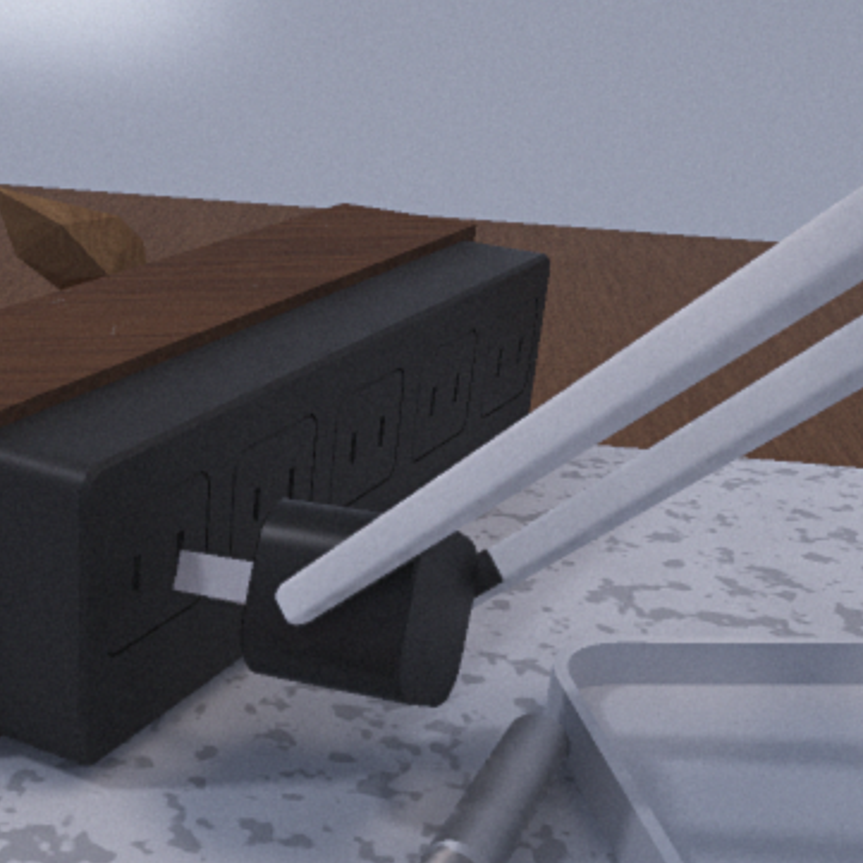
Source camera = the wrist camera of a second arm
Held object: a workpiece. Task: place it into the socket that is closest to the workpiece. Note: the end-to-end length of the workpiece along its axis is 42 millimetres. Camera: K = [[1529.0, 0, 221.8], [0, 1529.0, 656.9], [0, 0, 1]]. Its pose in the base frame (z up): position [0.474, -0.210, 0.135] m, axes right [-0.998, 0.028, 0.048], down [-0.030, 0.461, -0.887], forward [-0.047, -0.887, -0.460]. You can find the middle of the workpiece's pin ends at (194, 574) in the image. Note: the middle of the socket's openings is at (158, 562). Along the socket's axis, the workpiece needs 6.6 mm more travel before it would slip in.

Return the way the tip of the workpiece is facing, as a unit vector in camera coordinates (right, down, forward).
[-0.89, -0.18, 0.41]
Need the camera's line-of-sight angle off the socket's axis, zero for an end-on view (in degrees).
60 degrees
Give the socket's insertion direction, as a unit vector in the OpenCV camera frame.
[-0.85, -0.28, 0.44]
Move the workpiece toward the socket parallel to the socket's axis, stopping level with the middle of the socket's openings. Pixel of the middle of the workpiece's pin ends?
(160, 564)
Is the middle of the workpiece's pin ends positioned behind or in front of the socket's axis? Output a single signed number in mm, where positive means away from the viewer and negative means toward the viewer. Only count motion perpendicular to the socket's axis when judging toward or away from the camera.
0.8
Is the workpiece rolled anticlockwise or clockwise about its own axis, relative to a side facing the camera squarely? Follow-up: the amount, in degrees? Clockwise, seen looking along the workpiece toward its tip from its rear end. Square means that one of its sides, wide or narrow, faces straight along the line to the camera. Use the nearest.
Clockwise, 2 degrees
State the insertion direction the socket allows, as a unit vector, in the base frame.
[0.84, -0.54, 0.00]
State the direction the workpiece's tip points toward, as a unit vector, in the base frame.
[0.88, -0.48, -0.07]
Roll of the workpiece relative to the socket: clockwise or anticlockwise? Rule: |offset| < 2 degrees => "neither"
Clockwise
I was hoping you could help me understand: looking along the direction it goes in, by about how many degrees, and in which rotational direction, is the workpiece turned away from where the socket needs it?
27° clockwise
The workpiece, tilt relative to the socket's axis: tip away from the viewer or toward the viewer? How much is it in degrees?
Toward, 2 degrees
